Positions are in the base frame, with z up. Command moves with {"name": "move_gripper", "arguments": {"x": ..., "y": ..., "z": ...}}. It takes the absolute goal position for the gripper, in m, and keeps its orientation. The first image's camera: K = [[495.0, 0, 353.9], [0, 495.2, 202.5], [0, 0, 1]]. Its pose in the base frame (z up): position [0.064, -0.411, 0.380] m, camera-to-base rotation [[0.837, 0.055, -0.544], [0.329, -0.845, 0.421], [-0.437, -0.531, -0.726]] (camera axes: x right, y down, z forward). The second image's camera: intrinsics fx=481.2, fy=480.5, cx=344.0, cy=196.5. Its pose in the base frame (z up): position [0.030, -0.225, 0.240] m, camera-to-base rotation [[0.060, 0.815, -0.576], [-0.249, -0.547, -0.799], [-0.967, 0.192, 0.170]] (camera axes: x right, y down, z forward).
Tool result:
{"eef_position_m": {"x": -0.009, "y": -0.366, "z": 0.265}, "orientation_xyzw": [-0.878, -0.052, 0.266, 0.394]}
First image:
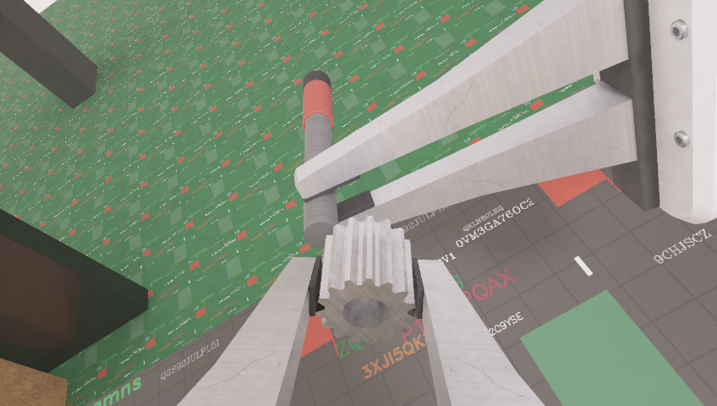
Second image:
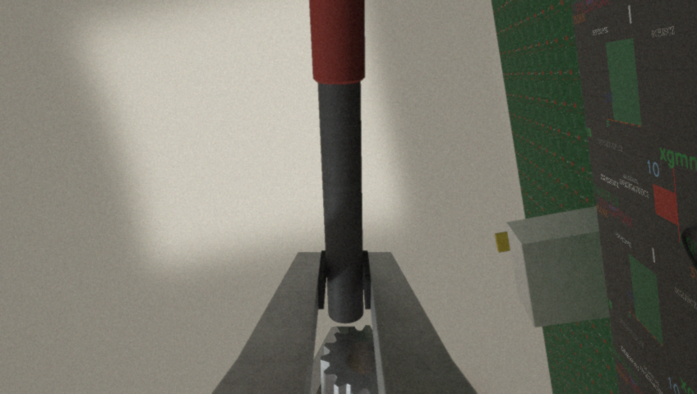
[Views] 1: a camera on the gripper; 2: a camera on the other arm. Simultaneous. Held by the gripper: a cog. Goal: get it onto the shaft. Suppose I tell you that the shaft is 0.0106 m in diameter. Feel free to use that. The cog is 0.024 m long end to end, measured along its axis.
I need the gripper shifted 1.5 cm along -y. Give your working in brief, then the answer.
Now at {"x": -0.009, "y": -0.366, "z": 0.265}
Move by {"x": 0.000, "y": -0.015, "z": 0.000}
x: -0.009 + 0.000 = -0.009
y: -0.366 - 0.015 = -0.381
z: 0.265 + 0.000 = 0.265
=> {"name": "move_gripper", "arguments": {"x": -0.009, "y": -0.381, "z": 0.265}}
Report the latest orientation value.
[-0.878, -0.052, 0.266, 0.394]
